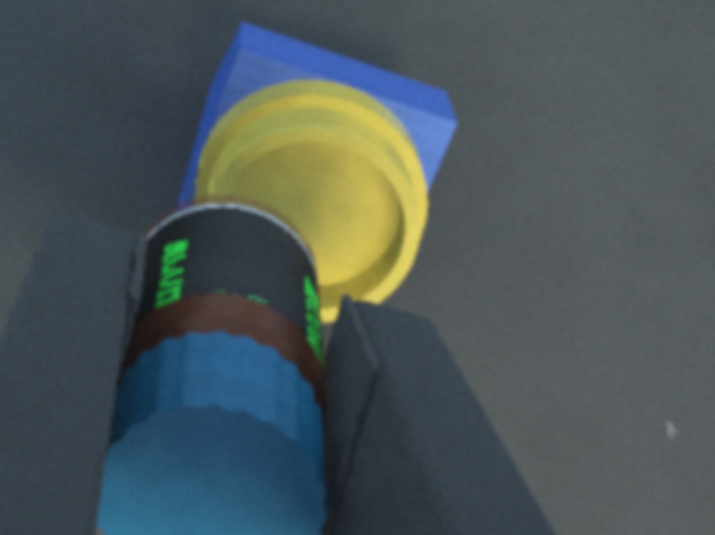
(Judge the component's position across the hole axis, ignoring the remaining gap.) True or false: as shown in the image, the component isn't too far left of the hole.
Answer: False

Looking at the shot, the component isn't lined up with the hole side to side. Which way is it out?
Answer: Left

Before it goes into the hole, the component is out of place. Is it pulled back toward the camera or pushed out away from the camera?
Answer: Pulled back

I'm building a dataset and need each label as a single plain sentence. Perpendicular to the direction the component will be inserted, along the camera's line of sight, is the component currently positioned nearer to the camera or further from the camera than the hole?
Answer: It is positioned nearer to the camera.

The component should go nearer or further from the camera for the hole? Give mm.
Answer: Further, 7 mm.
